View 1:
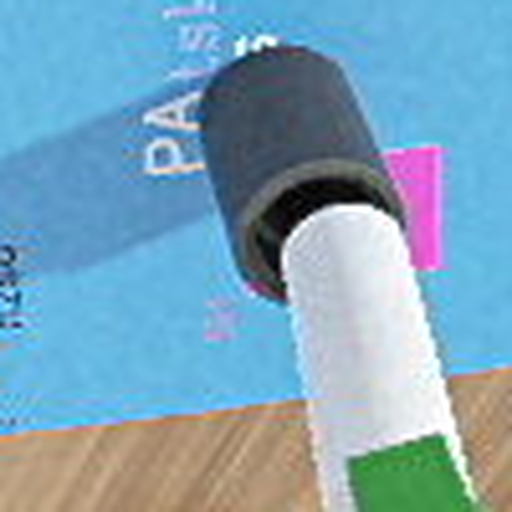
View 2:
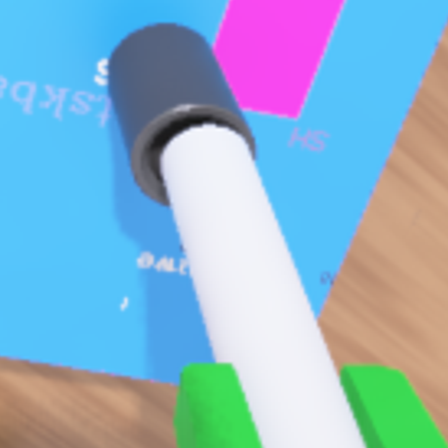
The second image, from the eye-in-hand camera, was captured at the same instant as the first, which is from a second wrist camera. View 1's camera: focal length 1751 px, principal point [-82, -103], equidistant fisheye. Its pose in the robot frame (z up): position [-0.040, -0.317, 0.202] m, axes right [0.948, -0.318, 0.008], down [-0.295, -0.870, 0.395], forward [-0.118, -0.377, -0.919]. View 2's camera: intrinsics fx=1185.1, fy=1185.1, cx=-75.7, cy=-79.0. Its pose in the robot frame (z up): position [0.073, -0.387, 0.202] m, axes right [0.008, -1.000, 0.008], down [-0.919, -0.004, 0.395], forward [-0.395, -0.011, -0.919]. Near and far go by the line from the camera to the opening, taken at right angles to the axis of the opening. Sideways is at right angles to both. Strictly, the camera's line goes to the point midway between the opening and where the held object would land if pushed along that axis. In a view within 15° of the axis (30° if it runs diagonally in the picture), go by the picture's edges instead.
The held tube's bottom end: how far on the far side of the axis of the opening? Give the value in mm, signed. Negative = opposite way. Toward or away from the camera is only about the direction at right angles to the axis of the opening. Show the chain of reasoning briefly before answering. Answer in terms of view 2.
View 2: tip at [205, 161], opening at [194, 159]
View 1: tip at [343, 255], opening at [320, 238]
Let g be the gap along the axis, d the offset away from view 2's camera, and s the offset to the right in view 2
s ≈ 1.4 mm
In view 2 it looks 0.8 mm out along the axis: 0.6 g + 0.8 d - 0.01 s = 0.8
In view 1 it looks 1.7 mm across the axis (right is positive): -0.95 d + 0.32 s = 1.7
Solving: g = 3.1 mm, d = -1.3 mm
Answer: -1.3
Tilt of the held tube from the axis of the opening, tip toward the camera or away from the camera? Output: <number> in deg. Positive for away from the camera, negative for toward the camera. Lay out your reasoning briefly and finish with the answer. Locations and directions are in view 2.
If it were straight, the held tube would be seen about 37° from end-on
It's seen about 41° from end-on
Its rear end leans 41 - 37 = 4° away from the camera, so its tip points toward the camera
Answer: -4
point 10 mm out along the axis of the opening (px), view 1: [340, 292]
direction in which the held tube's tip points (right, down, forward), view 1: [0.07, -0.42, 0.91]
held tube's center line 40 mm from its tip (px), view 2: [277, 375]
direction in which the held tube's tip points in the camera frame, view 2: [-0.01, -0.47, 0.88]
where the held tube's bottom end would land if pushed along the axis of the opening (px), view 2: [200, 150]
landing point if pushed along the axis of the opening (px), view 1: [337, 239]
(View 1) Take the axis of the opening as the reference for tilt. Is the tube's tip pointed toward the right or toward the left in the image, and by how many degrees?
Toward the right, 5°
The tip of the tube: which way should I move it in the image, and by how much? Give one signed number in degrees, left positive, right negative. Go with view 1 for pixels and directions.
5°
